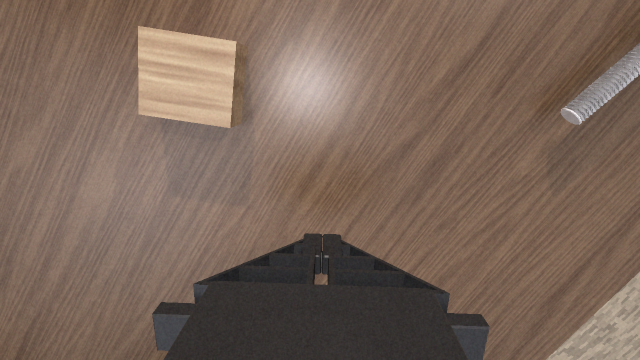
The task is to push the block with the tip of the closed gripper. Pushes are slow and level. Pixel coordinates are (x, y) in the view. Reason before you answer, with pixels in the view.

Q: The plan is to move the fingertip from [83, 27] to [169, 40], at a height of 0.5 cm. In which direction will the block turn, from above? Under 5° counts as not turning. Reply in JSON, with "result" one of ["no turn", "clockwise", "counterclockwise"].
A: Center of mass: [194, 79]
Looking along the push, its line passes 1.5 cm left of the center of mass.
Pushing on the left turns it clockwise.
Answer: {"result": "clockwise"}
